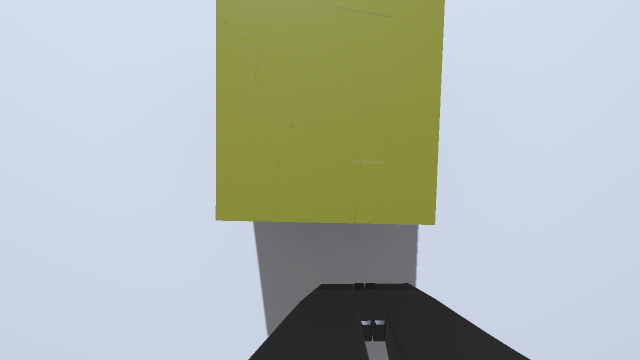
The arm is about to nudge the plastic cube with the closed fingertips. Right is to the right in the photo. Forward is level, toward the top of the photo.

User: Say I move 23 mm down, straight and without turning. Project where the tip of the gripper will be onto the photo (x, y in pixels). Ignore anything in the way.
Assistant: (355, 262)

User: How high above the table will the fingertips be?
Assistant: -8 mm

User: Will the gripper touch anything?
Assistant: Yes

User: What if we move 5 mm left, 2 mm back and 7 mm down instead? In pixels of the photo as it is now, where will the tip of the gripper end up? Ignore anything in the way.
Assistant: (337, 290)
